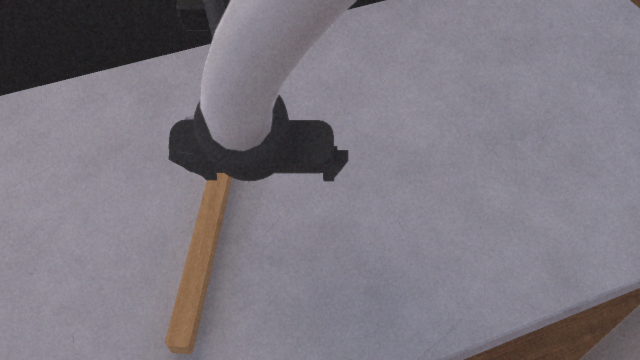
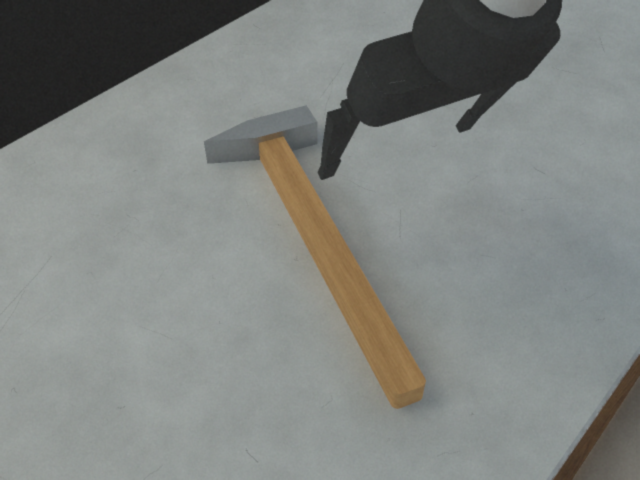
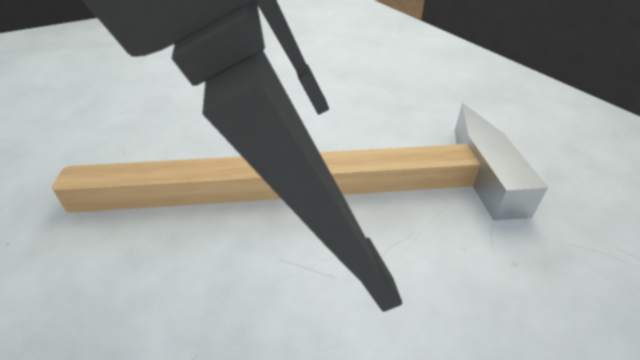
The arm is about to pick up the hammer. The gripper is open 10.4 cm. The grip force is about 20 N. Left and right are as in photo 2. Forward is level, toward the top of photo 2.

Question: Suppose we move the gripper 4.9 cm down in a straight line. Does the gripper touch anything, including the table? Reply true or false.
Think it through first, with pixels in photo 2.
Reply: Path of the gripper's tip: [396, 149] to [391, 198]
Height above the table: 6.1 cm to 1.2 cm
After 4.2 cm, a finger hits the hammer at [331, 217].
Answer: true
